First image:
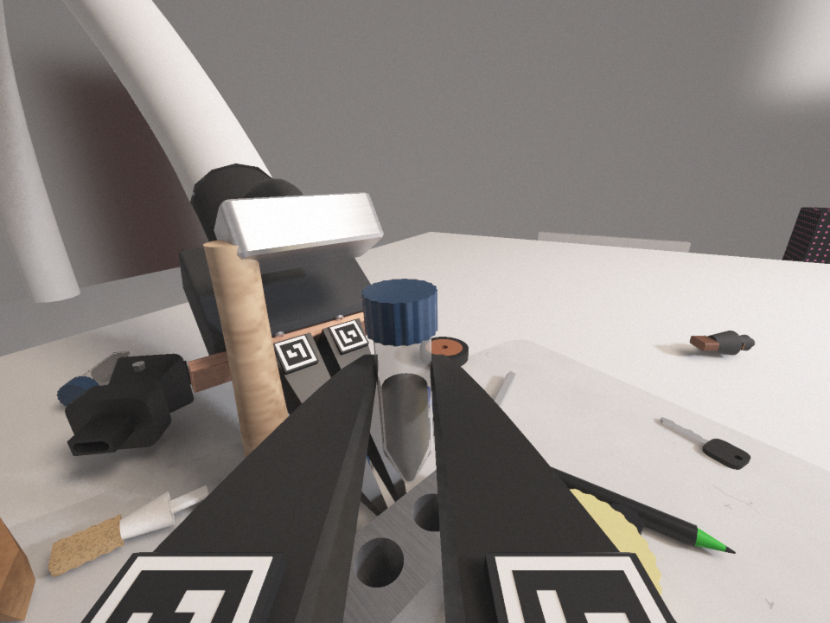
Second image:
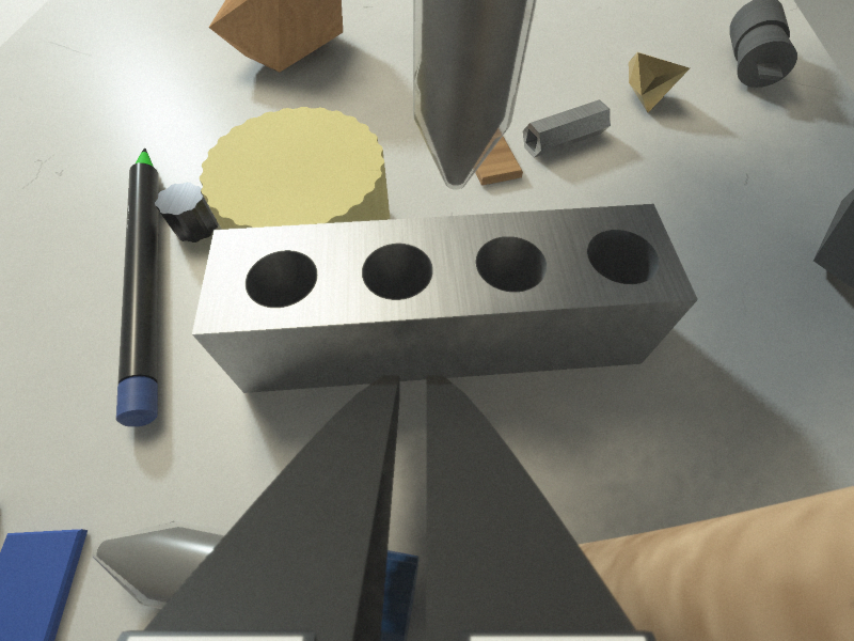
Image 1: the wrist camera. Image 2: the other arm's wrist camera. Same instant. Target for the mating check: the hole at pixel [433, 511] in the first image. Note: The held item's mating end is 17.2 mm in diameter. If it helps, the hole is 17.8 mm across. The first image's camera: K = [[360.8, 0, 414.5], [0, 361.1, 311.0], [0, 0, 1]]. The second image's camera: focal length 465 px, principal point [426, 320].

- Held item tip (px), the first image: [409, 479]
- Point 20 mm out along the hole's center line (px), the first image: [434, 474]
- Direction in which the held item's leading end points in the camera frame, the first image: [0.03, 0.92, 0.38]
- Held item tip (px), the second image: [455, 182]
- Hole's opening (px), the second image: [397, 270]
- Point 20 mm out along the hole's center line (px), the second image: [391, 213]
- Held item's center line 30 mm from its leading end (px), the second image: [471, 22]
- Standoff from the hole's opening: 27.3 mm
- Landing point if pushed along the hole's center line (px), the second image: [450, 266]
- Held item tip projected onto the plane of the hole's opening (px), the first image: [410, 533]

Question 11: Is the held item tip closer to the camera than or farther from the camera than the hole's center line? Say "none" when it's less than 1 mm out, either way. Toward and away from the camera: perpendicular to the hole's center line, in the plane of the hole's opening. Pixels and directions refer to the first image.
Closer

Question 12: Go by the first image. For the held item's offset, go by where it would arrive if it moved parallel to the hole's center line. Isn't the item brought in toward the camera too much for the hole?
Yes

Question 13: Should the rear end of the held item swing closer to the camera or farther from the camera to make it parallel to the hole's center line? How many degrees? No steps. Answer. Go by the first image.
Farther, 1°

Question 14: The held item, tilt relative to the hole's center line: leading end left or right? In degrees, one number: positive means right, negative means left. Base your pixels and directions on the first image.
+1

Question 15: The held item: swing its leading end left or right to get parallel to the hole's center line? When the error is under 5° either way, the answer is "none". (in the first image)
none

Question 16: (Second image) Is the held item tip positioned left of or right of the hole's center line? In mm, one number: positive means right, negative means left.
+13.2

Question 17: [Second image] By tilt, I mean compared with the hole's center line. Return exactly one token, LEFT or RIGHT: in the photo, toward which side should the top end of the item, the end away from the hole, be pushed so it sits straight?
LEFT
